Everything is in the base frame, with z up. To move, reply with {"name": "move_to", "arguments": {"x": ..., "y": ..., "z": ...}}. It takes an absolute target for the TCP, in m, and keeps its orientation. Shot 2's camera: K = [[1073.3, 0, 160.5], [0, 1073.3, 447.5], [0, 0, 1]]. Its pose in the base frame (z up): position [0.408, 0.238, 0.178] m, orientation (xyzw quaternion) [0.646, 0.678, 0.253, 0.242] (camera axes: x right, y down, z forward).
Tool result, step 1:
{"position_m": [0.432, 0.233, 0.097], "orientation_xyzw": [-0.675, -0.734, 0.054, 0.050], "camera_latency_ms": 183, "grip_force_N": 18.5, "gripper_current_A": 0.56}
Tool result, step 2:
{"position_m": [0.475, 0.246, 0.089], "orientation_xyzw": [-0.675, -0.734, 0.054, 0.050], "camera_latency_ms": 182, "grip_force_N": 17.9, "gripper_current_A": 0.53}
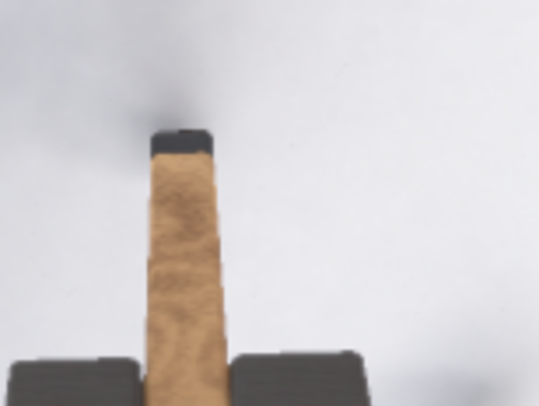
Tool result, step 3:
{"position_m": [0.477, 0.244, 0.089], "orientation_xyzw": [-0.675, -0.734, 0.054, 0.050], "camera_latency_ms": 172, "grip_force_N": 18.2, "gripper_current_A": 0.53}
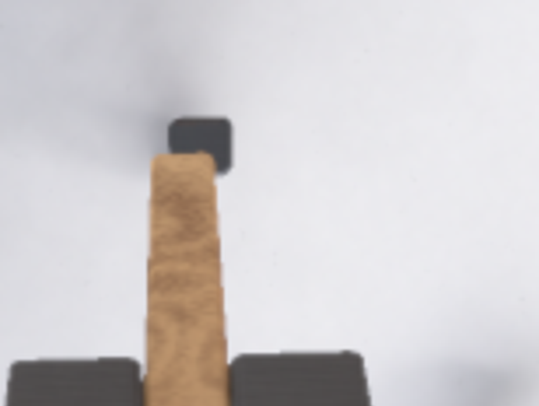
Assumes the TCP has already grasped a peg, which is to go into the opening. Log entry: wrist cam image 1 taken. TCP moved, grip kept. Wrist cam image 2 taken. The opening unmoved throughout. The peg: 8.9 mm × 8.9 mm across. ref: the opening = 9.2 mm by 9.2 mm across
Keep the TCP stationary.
{"name": "move_to", "arguments": {"x": 0.477, "y": 0.244, "z": 0.089}}
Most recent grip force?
18.2 N
